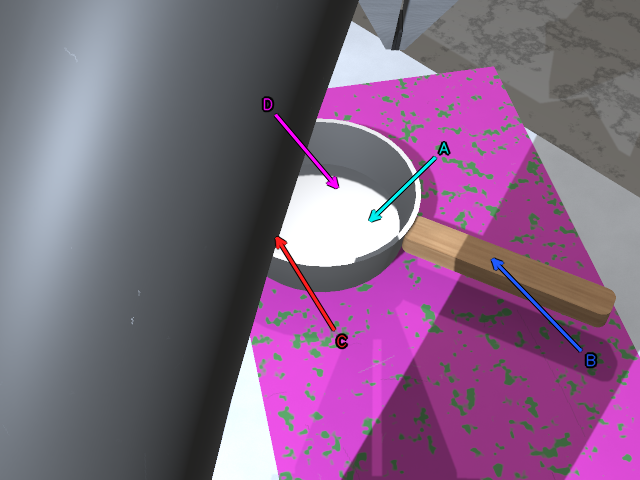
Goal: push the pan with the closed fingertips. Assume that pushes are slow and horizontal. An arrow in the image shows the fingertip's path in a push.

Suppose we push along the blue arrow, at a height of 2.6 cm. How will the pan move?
It slides, and turns counterclockwise by about 10° (seen from above).
